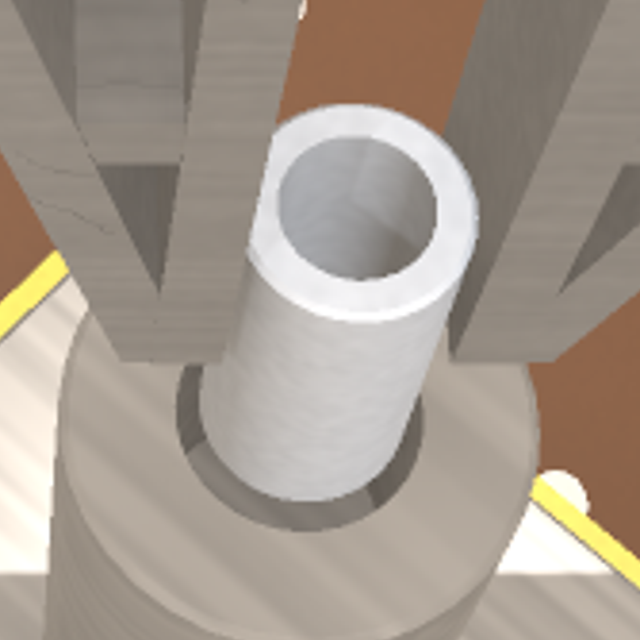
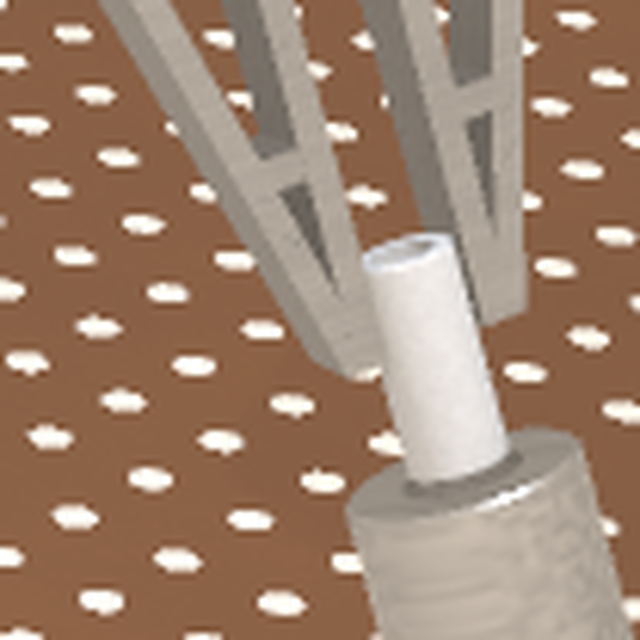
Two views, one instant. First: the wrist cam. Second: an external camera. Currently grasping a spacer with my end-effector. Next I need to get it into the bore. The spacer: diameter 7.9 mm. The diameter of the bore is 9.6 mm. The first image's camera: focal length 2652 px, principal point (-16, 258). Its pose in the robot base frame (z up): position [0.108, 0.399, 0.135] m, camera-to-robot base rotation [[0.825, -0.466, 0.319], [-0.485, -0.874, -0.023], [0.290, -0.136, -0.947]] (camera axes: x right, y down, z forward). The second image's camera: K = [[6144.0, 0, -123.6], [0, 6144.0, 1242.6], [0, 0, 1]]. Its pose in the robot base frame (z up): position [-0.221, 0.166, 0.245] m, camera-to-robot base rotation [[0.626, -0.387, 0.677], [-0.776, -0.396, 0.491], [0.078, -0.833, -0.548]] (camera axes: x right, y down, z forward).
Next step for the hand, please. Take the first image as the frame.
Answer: It's lined up and straight, so slide it straight in.

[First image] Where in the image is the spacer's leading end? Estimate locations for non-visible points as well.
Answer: (302, 403)

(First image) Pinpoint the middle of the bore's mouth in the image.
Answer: (299, 413)

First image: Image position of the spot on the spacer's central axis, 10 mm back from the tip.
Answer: (332, 296)

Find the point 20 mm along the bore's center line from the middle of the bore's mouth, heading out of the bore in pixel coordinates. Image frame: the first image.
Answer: (366, 179)

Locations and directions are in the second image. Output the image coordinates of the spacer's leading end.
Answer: (458, 461)

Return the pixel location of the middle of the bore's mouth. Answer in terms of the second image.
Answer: (462, 473)

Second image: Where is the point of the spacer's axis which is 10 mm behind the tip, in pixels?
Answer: (425, 339)

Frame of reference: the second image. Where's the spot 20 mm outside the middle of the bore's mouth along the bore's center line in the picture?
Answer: (394, 227)

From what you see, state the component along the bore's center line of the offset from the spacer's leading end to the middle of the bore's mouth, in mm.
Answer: 1.0 mm

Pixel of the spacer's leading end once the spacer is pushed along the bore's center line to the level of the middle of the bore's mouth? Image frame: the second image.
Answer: (462, 473)

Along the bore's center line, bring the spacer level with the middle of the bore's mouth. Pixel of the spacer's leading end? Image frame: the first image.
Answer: (299, 413)
